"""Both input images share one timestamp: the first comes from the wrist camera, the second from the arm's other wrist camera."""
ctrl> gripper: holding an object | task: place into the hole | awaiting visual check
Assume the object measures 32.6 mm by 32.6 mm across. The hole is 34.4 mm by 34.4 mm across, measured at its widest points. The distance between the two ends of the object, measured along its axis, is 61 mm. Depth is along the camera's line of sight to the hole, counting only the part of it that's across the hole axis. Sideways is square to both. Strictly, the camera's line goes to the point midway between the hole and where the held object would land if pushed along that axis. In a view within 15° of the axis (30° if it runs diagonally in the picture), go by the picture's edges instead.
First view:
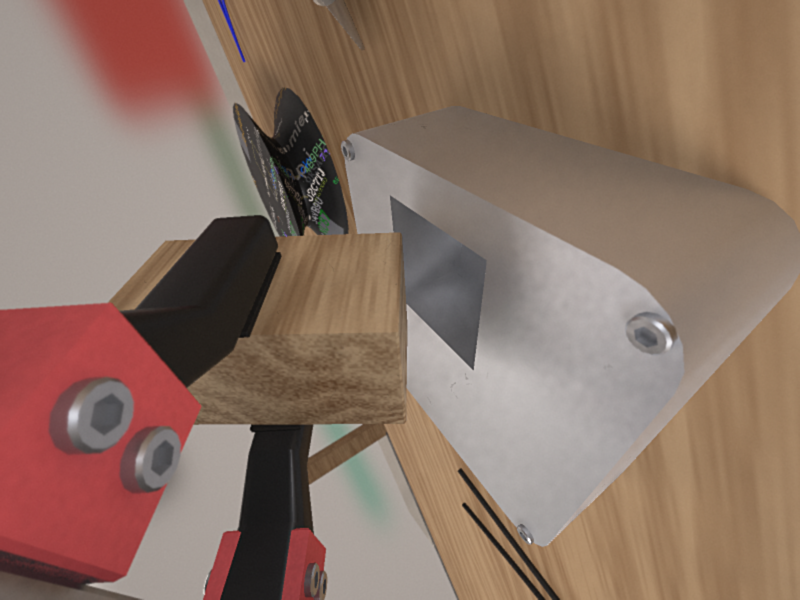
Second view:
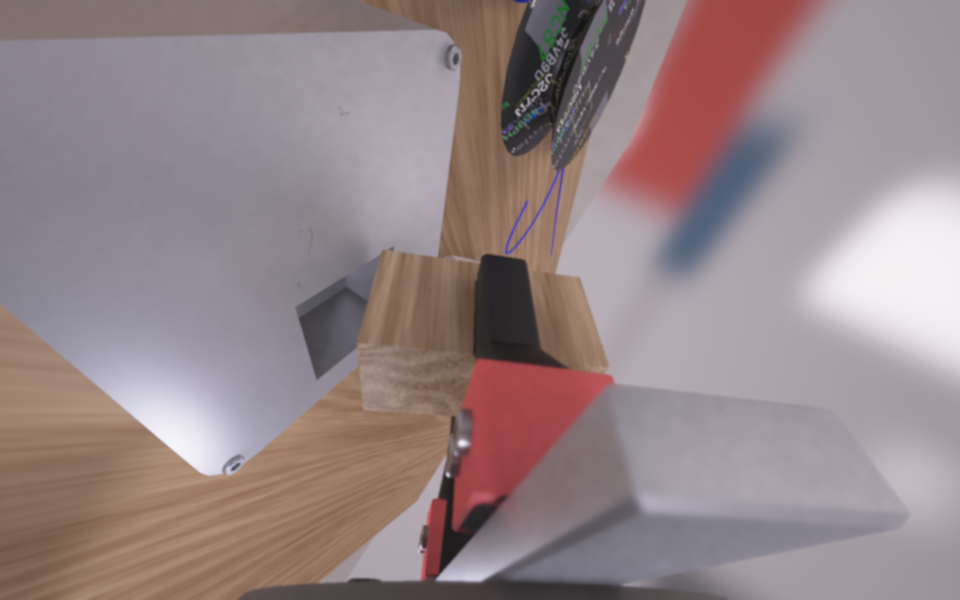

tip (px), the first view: [404, 327]
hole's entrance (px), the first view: [432, 283]
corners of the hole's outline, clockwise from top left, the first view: [389, 194], [486, 260], [473, 370], [399, 297]
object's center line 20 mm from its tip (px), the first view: [322, 328]
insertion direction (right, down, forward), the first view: [0.84, -0.41, 0.36]
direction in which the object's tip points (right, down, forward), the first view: [1.00, -0.02, -0.06]
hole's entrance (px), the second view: [355, 313]
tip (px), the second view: [372, 329]
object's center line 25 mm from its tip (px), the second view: [459, 338]
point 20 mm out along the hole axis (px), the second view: [404, 348]
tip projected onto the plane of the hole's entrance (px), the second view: [343, 309]
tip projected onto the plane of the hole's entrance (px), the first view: [441, 307]
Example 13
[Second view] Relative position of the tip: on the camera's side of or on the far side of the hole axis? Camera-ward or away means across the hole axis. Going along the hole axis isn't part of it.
camera's side
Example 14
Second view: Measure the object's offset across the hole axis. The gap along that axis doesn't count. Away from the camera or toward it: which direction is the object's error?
Toward the camera.
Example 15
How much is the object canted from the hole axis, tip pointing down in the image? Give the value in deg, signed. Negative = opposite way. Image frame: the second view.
29
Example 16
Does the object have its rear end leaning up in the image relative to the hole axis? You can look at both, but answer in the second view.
yes
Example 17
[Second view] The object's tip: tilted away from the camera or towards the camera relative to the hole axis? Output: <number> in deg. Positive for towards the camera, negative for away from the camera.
19
